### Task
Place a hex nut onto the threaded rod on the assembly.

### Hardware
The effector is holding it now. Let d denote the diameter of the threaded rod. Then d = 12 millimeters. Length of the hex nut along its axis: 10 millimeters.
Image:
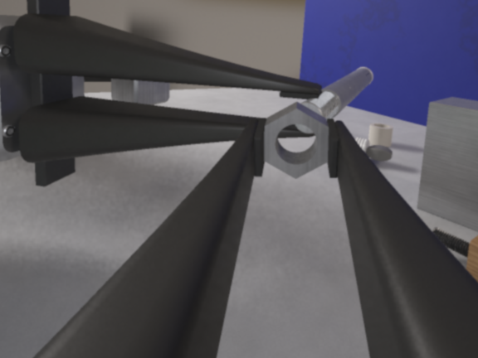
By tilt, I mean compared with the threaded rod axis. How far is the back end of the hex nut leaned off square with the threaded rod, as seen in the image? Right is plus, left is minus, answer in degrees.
19°
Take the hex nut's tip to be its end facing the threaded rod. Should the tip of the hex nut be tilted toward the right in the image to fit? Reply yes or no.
yes
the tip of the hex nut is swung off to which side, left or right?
left
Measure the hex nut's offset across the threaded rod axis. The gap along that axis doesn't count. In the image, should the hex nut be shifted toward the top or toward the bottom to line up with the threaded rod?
Toward the top
